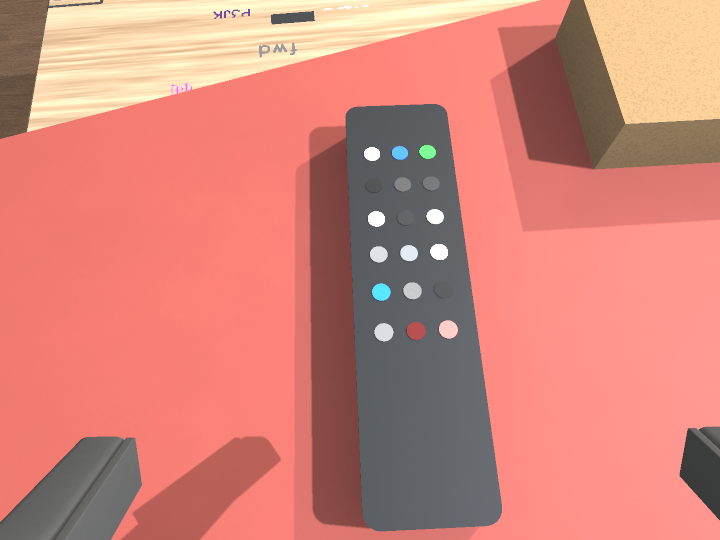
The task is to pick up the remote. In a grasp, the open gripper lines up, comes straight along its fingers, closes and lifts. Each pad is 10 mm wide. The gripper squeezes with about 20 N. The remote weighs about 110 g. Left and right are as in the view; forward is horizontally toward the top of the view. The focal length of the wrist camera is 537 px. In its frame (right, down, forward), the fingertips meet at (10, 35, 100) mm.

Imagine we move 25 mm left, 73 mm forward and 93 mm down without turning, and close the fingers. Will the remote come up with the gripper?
No.

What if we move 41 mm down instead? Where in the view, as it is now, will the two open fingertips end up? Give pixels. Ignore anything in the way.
(199, 473) and (594, 466)
